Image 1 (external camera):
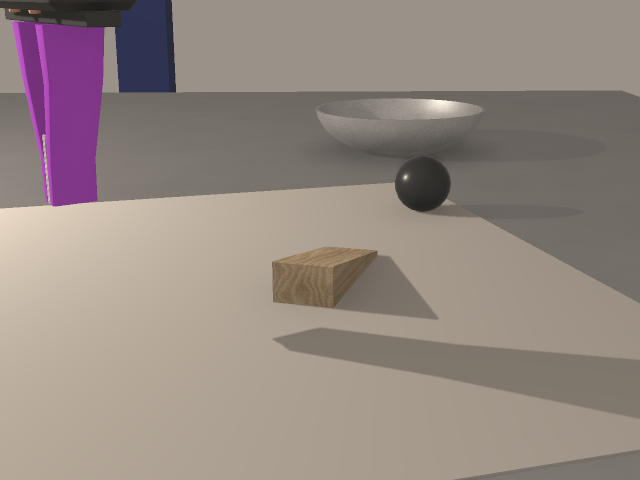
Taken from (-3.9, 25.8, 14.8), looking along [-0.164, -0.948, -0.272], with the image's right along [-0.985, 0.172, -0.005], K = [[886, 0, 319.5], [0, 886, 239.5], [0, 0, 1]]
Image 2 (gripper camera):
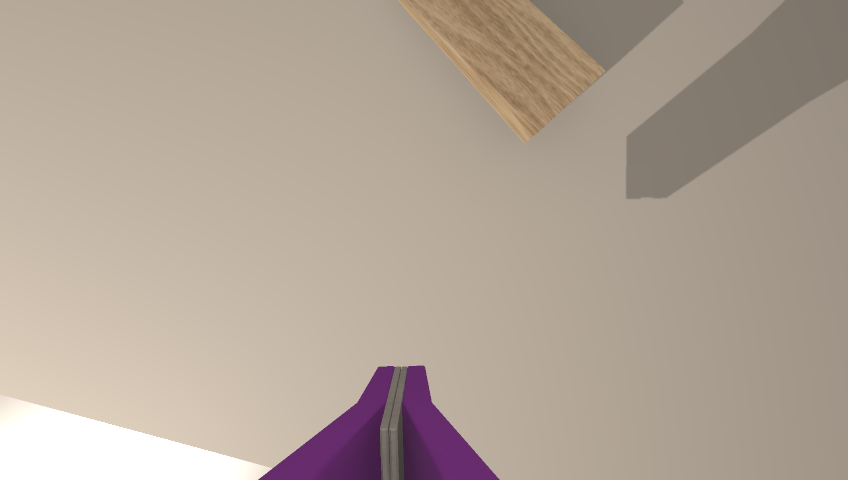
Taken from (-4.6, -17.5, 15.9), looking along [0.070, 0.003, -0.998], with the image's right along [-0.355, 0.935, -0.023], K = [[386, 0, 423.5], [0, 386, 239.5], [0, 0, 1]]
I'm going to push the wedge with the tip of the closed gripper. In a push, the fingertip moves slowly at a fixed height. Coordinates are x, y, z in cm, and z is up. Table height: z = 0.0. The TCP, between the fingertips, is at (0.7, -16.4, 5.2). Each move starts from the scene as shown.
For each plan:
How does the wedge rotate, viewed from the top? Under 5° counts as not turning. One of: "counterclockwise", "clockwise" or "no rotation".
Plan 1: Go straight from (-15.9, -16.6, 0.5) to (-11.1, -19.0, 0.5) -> counterclockwise
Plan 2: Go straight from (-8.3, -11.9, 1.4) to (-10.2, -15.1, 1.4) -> no rotation
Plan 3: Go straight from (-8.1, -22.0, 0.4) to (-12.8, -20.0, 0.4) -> clockwise
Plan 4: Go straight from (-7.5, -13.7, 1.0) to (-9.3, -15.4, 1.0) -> no rotation
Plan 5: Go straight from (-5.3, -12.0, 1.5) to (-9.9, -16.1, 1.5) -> no rotation
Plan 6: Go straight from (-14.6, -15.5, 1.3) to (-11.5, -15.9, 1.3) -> clockwise
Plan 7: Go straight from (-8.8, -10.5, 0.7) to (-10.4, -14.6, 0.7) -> no rotation
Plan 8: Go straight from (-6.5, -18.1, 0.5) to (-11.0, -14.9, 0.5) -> counterclockwise
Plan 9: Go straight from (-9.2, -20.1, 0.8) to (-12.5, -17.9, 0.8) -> clockwise
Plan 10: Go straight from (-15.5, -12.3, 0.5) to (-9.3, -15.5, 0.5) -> clockwise
